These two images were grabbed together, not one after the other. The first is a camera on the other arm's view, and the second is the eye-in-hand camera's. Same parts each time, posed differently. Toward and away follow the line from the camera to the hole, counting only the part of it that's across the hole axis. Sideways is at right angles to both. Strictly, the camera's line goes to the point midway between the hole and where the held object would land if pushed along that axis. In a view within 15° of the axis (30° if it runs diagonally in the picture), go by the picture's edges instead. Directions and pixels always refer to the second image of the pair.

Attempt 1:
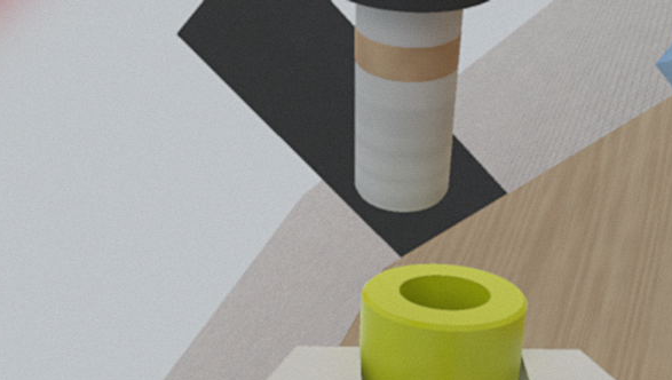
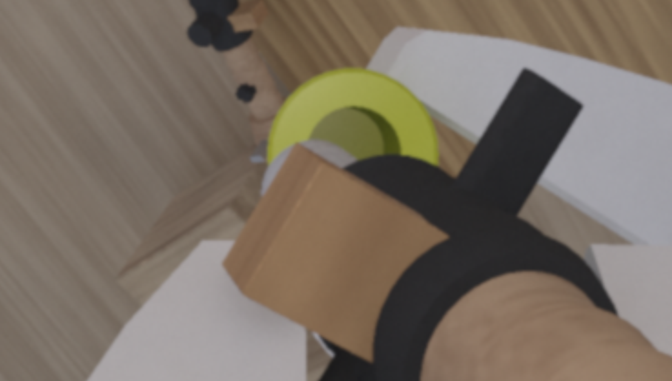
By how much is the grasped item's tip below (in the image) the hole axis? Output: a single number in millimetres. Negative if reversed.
3
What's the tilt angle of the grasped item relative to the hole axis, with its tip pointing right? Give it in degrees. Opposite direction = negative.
-14
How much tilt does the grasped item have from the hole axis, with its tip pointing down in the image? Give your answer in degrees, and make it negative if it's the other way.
-11
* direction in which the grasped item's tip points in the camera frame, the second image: [-0.34, -0.19, 0.92]

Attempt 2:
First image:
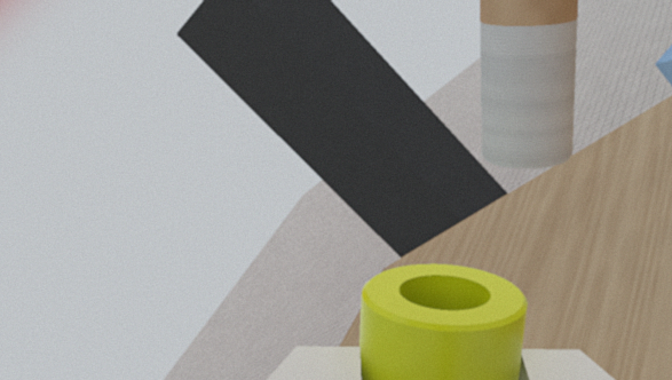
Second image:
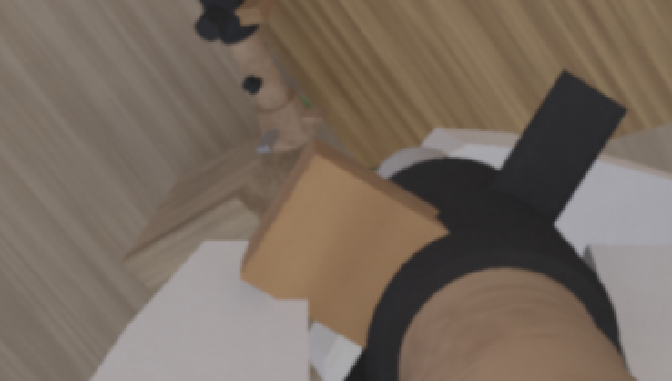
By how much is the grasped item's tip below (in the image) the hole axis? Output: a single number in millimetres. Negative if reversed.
-8
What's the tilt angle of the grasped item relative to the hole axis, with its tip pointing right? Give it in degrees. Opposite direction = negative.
1
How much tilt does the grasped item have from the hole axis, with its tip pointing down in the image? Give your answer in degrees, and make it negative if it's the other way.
-7
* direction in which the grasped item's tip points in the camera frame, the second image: [-0.10, -0.16, 0.98]

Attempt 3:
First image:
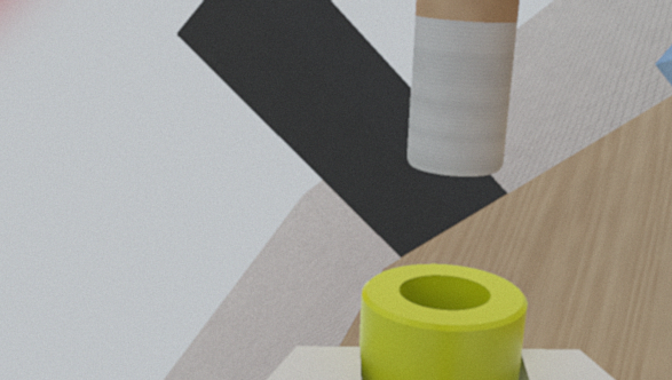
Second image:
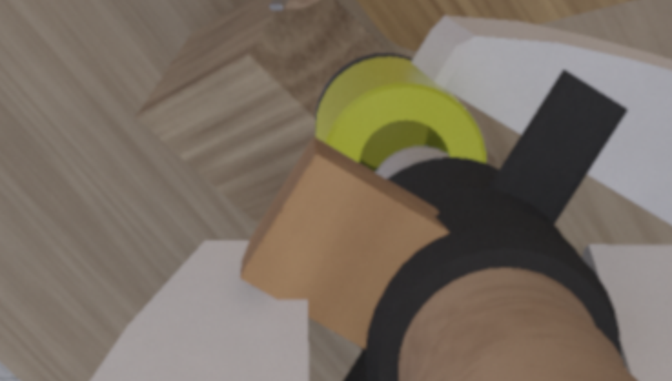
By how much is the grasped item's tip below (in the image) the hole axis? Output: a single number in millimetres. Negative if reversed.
0
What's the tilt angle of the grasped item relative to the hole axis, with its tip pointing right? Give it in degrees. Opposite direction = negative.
0
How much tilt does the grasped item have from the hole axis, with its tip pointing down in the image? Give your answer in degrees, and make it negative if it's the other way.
0
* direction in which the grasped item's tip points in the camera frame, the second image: [-0.10, -0.16, 0.98]

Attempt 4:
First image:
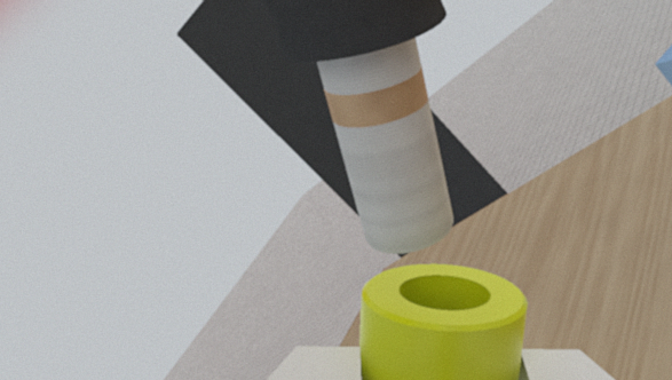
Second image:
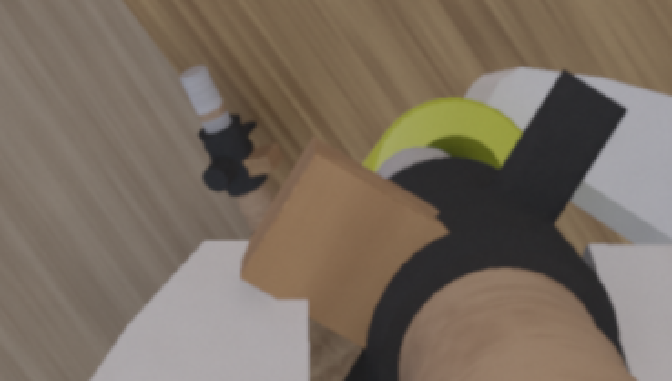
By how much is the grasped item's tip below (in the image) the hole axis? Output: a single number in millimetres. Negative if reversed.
1
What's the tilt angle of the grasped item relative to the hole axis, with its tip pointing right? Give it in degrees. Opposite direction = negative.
1
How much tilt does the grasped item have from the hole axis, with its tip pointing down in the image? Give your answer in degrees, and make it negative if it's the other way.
-18
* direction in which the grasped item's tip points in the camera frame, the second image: [-0.10, -0.16, 0.98]

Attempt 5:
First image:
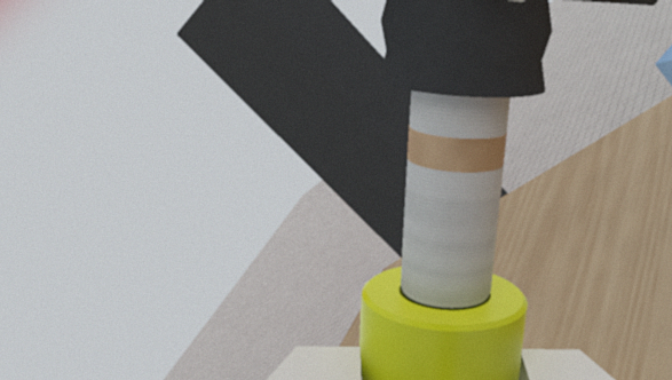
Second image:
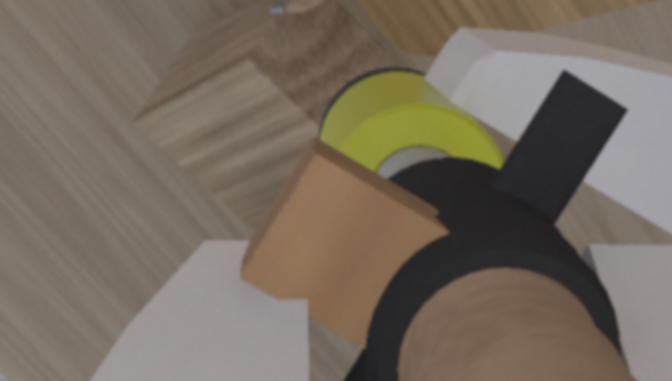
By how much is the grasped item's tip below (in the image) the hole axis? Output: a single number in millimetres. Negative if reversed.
0
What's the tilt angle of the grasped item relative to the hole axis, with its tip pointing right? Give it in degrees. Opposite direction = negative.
0
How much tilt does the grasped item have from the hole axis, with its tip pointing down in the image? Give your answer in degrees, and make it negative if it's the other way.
0
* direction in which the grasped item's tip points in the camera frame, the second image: [-0.10, -0.16, 0.98]

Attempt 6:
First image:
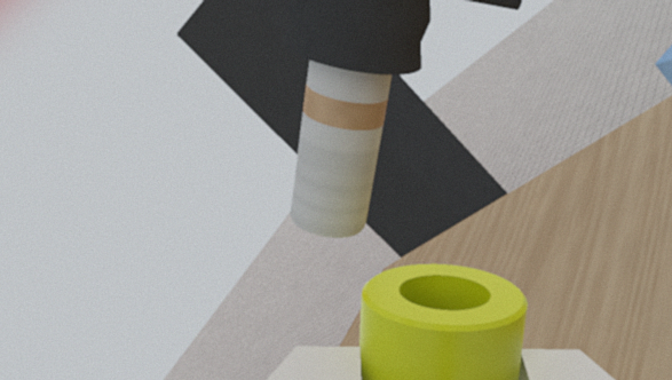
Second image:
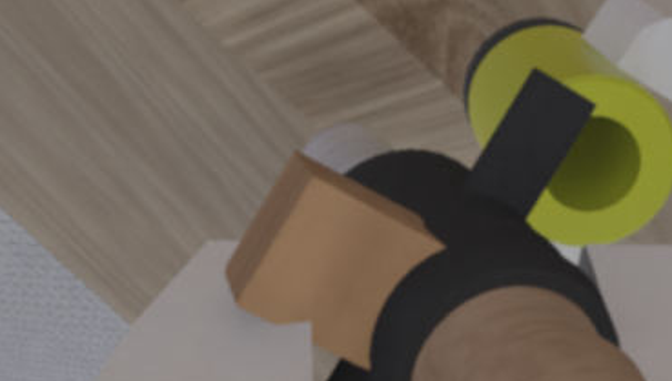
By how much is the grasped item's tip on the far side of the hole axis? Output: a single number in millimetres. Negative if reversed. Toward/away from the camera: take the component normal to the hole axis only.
-8
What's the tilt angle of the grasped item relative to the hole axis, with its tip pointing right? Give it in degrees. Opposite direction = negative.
-10
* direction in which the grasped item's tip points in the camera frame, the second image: [-0.26, -0.24, 0.94]
